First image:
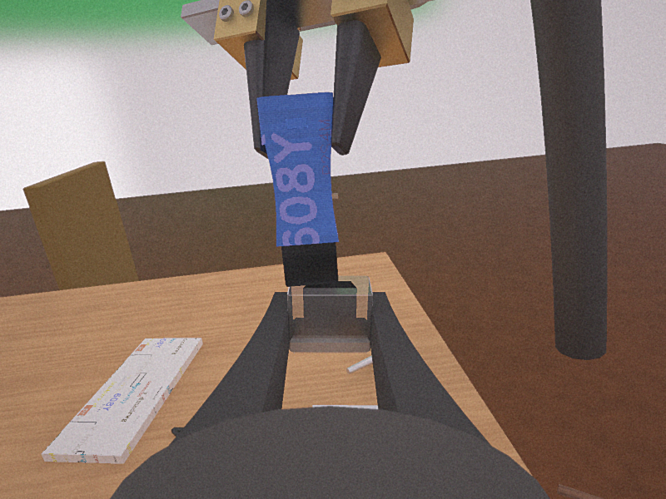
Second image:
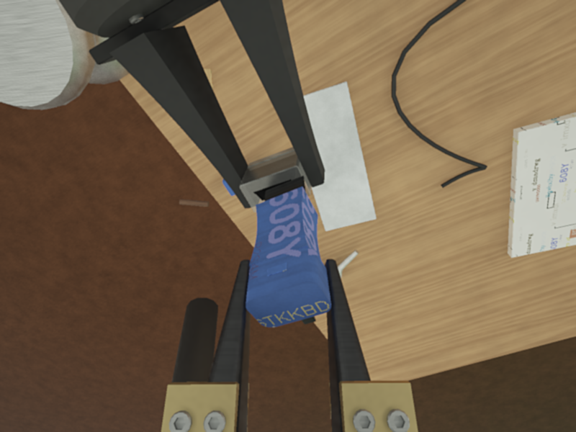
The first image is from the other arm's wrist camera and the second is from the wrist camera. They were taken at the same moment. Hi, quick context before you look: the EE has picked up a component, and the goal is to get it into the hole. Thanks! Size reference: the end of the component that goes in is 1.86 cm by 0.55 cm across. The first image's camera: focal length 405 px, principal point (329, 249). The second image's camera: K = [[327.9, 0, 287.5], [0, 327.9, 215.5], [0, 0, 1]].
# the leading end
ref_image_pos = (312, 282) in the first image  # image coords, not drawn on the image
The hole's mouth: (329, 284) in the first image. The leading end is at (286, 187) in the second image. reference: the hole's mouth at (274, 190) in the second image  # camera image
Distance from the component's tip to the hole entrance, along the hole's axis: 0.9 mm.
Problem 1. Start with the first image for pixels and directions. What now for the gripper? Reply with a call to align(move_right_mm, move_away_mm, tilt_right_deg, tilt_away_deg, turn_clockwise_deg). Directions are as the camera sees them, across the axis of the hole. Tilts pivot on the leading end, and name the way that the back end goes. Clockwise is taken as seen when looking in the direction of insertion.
align(6.3, -0.1, 4, -6, 1)
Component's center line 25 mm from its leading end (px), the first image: (306, 213)
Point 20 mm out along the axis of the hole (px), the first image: (329, 231)
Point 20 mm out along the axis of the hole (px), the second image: (268, 216)
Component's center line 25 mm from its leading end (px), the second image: (287, 224)
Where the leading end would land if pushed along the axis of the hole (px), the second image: (287, 186)
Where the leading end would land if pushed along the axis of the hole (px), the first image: (312, 284)
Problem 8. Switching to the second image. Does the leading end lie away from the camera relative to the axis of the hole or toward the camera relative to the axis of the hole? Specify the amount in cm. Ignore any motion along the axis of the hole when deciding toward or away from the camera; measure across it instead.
Toward, 0.37 cm
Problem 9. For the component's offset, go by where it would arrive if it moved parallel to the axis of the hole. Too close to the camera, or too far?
Too close.
